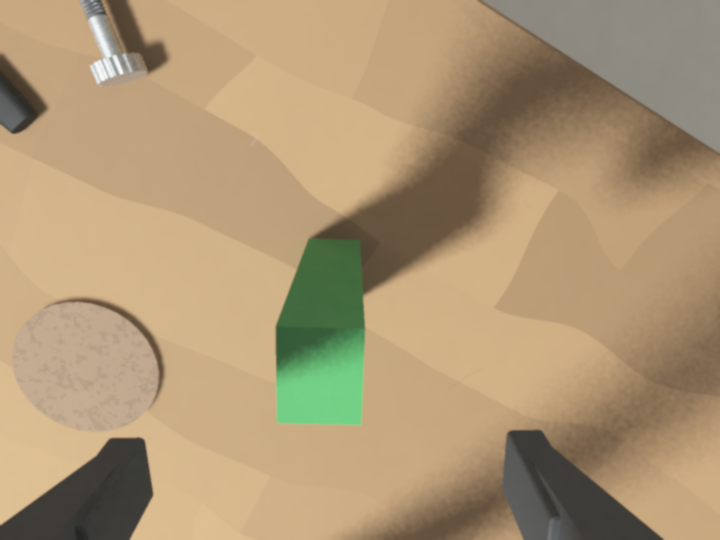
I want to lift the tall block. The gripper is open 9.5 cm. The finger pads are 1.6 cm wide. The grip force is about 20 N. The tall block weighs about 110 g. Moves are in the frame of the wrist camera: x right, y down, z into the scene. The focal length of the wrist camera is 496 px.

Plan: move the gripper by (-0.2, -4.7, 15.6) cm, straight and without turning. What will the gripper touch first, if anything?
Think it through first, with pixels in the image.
Path of the gripper's tip: (327, 463) to (341, 279)
Height above the table: 15.8 cm to -0.6 cm
After 14.1 cm, the body of the gripper hits the tall block at (276, 380).
Answer: The tall block

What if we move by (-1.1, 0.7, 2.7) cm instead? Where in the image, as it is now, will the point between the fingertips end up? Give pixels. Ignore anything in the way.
(297, 452)

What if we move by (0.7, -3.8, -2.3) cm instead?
(352, 333)
